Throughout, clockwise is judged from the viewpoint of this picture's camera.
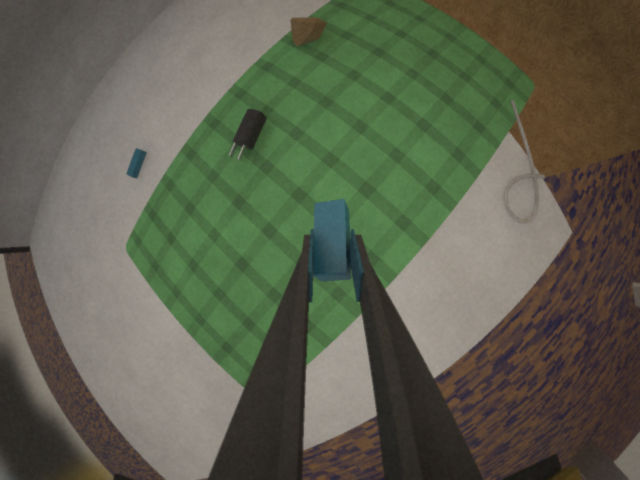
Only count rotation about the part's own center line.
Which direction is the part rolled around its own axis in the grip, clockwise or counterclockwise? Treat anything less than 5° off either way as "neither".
Counterclockwise
